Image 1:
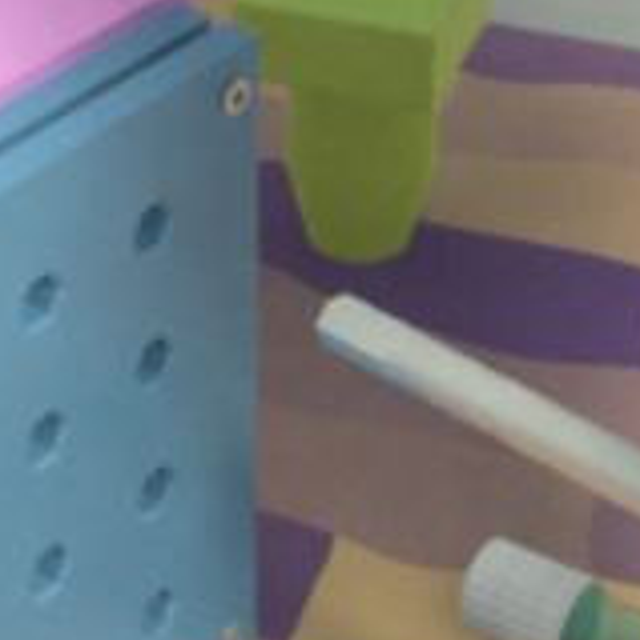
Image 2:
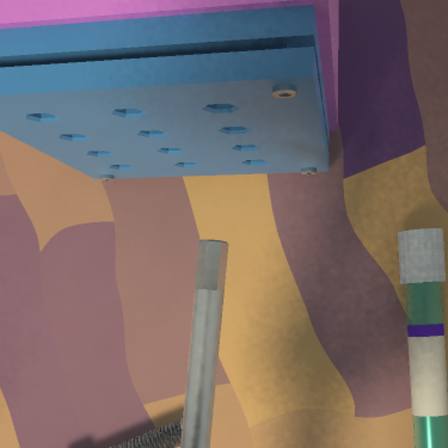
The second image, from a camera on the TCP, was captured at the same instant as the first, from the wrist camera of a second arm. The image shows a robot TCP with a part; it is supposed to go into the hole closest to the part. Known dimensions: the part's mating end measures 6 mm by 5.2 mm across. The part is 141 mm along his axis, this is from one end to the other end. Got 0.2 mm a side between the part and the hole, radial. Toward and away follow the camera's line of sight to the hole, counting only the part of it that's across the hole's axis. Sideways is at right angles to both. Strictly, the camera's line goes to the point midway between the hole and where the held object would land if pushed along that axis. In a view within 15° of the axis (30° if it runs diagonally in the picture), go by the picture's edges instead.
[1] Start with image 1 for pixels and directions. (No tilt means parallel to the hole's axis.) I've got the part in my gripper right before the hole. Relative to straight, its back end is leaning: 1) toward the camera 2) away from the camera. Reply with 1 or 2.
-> 1

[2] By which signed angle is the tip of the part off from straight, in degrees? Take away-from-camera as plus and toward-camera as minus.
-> +4°

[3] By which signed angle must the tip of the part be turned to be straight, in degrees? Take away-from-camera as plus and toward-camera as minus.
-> -4°

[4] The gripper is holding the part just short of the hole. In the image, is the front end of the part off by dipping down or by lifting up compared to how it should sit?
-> up

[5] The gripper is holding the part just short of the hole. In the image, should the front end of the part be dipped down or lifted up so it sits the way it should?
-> down

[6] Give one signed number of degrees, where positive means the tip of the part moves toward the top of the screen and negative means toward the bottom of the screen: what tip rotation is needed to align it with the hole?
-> -3

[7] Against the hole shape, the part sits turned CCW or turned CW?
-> CW

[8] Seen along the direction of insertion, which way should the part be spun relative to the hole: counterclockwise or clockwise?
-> It should be spun counterclockwise.

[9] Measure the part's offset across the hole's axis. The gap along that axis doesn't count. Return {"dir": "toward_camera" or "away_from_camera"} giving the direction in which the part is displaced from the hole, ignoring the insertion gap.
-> {"dir": "toward_camera"}

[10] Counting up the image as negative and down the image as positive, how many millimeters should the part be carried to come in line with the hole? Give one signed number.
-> -1 mm

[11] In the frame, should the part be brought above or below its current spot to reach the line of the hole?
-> Above

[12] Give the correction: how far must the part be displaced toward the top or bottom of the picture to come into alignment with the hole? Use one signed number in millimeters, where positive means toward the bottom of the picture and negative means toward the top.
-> -1 mm
